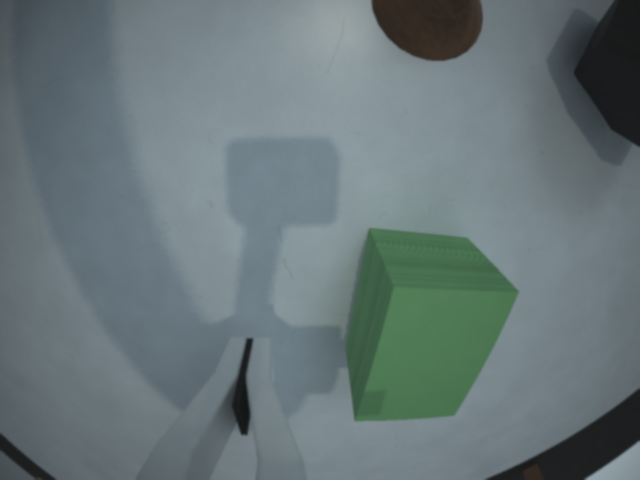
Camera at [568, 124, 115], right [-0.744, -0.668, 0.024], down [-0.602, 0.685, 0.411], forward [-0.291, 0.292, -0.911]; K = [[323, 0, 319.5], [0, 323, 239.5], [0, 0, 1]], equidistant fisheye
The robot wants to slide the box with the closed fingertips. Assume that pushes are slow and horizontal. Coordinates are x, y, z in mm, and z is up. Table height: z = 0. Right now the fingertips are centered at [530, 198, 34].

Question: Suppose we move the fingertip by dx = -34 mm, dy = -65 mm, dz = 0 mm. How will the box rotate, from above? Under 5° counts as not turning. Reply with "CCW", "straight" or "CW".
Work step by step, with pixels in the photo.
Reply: The push goes from [252, 354] to [459, 289].
In the photo, it goes mostly right.
The center of mass is at [416, 328]. Projected to the push's height, it's at [425, 350].
The push's line passes above the center of mass.
Pushing right, above the center of mass, turns it clockwise.
Answer: CW
